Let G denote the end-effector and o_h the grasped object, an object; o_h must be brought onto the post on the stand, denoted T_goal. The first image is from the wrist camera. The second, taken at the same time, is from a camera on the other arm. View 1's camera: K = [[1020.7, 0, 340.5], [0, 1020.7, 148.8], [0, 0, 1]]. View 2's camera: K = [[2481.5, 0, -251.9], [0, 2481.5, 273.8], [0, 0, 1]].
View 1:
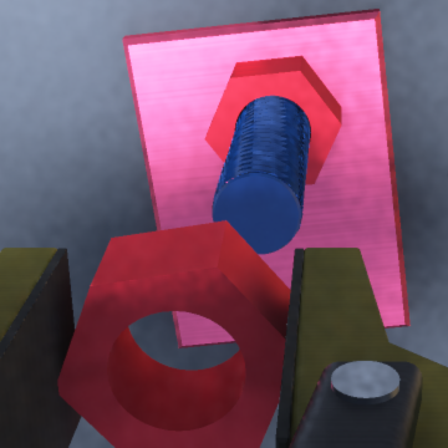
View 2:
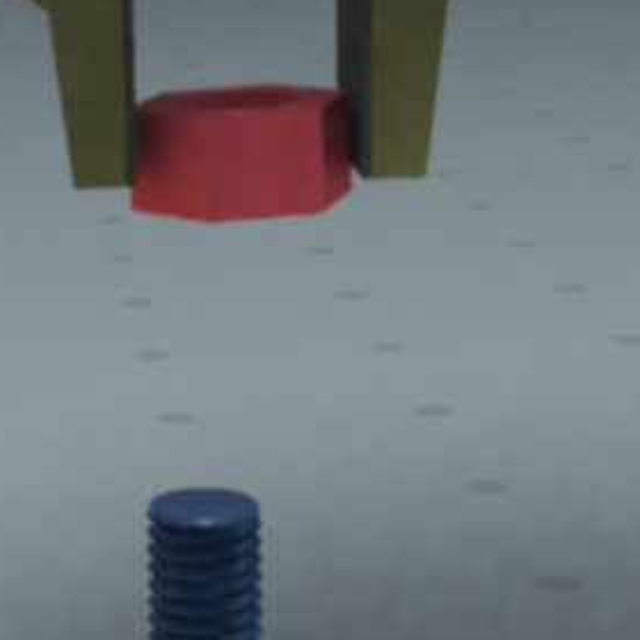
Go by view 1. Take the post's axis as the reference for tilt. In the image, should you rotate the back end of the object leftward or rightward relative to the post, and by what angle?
Leftward, 2°

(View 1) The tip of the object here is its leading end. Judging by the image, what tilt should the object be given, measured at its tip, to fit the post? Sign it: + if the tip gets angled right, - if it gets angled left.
2°

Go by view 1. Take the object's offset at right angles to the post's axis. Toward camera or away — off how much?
1.8 mm toward the camera.

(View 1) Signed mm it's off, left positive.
4.6 mm

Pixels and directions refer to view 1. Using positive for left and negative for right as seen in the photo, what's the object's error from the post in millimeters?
+4.6 mm

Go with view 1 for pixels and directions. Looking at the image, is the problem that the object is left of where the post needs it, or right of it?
It's left of it.
